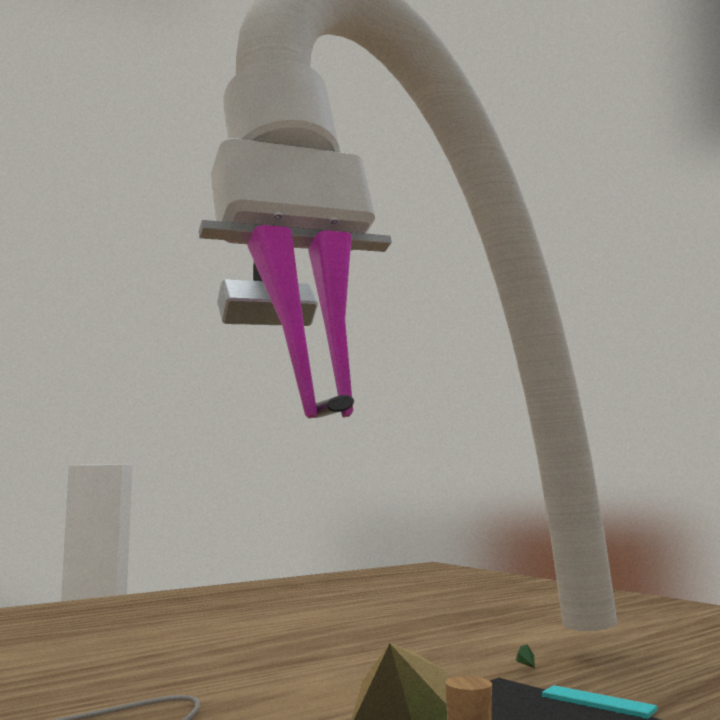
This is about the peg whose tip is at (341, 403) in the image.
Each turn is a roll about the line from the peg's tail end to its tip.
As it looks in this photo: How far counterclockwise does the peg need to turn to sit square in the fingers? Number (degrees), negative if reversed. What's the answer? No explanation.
-12

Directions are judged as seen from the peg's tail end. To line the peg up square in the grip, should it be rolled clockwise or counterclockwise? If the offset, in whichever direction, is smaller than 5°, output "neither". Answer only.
Counterclockwise

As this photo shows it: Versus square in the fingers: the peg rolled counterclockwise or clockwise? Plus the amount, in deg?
12° counterclockwise

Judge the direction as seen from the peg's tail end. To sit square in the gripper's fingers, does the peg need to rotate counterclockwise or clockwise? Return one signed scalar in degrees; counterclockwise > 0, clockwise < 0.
12
